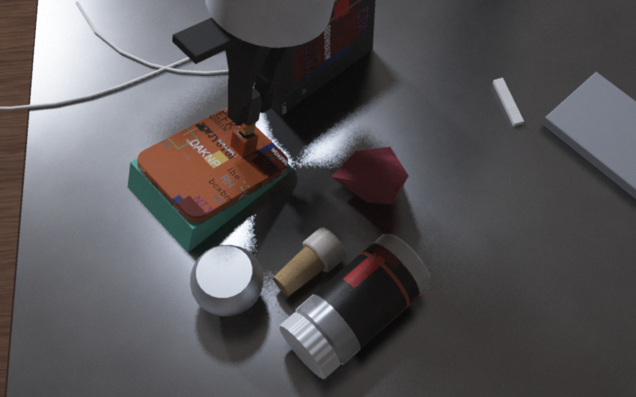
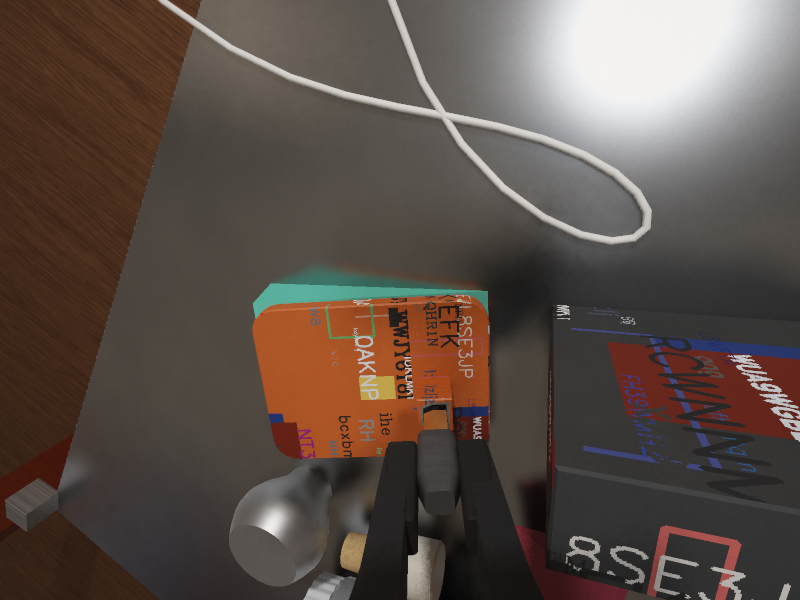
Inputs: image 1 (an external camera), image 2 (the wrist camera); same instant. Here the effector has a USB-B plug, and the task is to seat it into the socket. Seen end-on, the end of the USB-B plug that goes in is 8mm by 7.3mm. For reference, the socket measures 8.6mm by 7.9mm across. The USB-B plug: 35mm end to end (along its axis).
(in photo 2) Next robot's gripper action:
It's lined up and straight, so guide it straight in.
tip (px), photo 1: (246, 130)
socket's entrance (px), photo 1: (245, 133)
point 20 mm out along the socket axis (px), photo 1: (249, 112)
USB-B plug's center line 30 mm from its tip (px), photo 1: (251, 98)
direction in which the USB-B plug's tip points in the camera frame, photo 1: [-0.19, 0.60, 0.78]
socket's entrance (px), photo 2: (435, 415)
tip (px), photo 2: (435, 420)
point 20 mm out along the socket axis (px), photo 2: (437, 456)
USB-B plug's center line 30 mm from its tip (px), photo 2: (439, 488)
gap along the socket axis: 2.4 mm
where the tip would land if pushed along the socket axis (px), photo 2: (435, 415)
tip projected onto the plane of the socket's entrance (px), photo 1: (245, 133)
